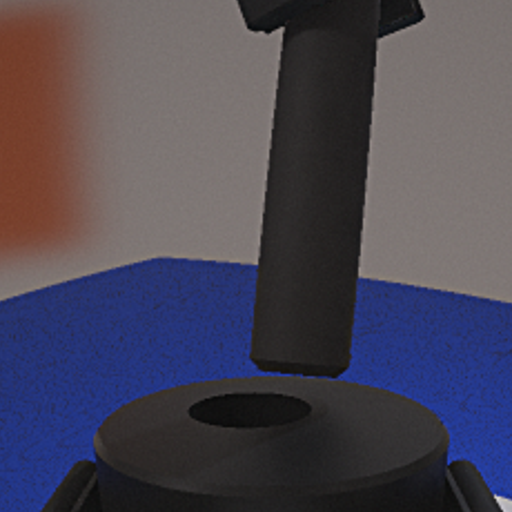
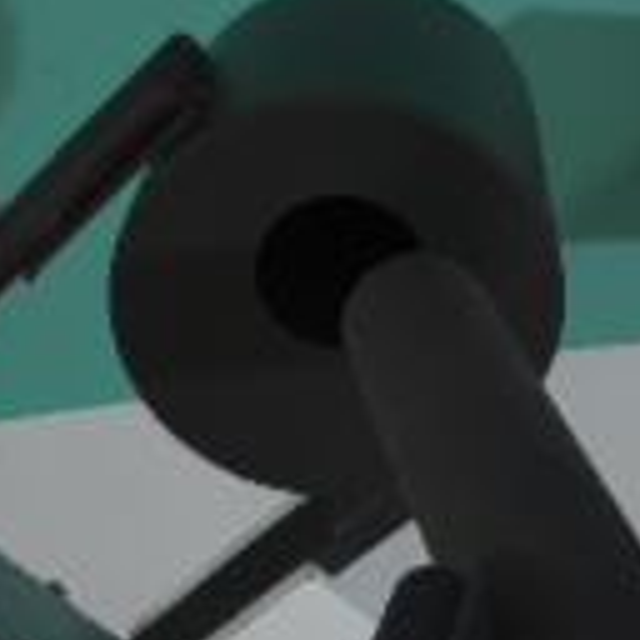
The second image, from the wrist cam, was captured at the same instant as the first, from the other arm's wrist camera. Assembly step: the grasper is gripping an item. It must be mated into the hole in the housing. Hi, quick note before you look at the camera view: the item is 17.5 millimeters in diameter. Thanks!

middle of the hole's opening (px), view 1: (249, 408)
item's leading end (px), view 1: (298, 374)
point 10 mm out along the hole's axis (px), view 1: (248, 351)
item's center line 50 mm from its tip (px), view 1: (323, 105)
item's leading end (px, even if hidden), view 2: (411, 313)
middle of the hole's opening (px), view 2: (339, 273)
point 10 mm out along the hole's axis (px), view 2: (335, 312)
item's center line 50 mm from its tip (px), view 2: (526, 539)
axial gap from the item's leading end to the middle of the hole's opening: 5.0 mm
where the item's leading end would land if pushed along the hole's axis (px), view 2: (411, 294)
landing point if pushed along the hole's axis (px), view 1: (298, 401)

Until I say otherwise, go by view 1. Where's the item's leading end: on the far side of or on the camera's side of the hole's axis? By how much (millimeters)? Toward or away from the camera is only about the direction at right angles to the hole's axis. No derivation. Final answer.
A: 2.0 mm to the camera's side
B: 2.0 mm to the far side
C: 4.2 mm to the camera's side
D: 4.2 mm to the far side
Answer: D

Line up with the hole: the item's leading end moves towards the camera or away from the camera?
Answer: towards

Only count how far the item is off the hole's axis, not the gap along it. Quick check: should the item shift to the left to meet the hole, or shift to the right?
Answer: It should shift to the left.

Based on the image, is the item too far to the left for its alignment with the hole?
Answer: No

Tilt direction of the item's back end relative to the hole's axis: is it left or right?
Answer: right

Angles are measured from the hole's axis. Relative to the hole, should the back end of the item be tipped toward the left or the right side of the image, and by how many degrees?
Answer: Toward the left side, 5 degrees

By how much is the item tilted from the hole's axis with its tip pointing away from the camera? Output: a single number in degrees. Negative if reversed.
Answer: -12

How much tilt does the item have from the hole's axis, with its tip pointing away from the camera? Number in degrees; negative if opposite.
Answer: -12

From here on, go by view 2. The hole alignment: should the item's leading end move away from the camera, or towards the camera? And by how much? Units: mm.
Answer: towards, 2.5 mm
